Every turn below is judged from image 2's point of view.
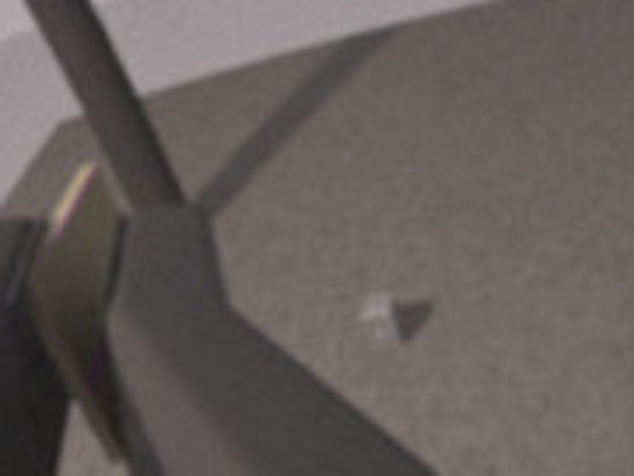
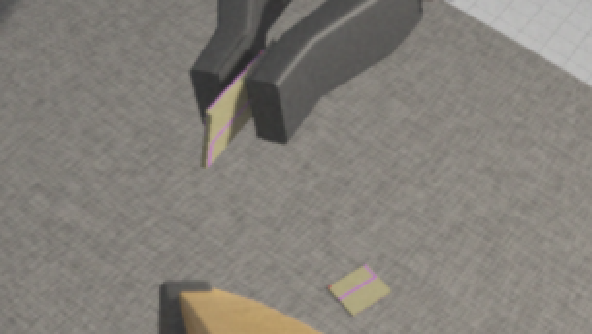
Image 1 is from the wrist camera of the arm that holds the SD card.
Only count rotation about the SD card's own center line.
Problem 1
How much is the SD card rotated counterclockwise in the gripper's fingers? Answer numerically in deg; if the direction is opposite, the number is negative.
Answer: -17

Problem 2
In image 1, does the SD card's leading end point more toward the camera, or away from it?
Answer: Away

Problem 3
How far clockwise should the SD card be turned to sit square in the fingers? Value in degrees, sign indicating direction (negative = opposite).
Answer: -17
